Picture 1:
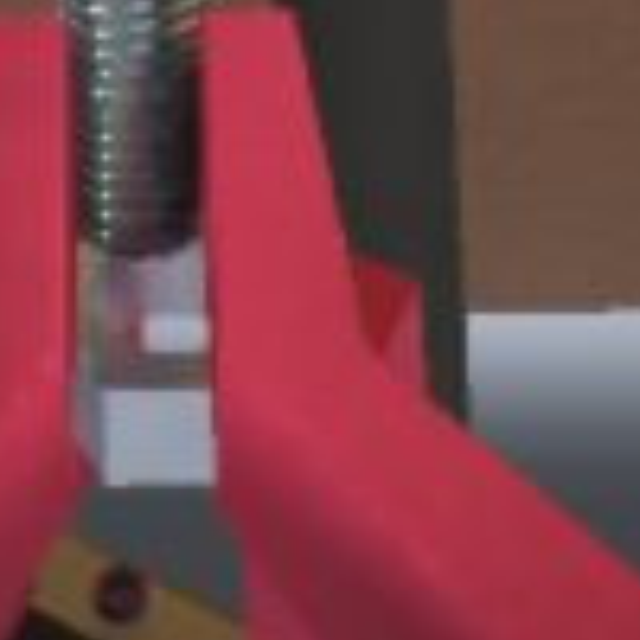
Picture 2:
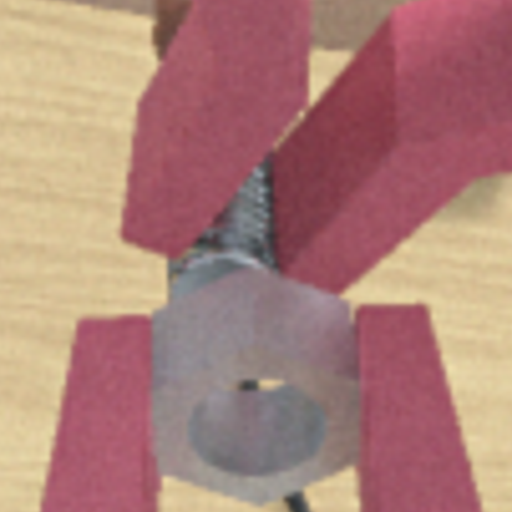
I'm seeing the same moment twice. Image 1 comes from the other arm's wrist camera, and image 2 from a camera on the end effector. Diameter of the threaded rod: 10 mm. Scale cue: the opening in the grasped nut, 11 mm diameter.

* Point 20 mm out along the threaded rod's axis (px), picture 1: (144, 430)

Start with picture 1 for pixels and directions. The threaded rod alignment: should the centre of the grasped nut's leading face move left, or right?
Left
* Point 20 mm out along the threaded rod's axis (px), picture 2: (226, 500)

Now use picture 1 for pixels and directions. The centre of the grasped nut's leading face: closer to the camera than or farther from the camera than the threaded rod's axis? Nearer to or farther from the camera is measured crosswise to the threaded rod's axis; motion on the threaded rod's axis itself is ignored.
Closer

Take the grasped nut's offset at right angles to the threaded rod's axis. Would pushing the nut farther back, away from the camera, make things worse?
No
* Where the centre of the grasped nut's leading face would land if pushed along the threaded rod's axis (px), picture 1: (171, 225)
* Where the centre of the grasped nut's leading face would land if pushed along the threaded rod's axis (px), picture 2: (252, 295)
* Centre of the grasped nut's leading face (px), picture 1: (172, 285)
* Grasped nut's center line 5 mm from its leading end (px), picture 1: (173, 341)
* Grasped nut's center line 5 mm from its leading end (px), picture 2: (255, 392)
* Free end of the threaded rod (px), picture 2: (223, 297)
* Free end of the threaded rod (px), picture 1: (139, 210)
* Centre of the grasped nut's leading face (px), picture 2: (253, 344)
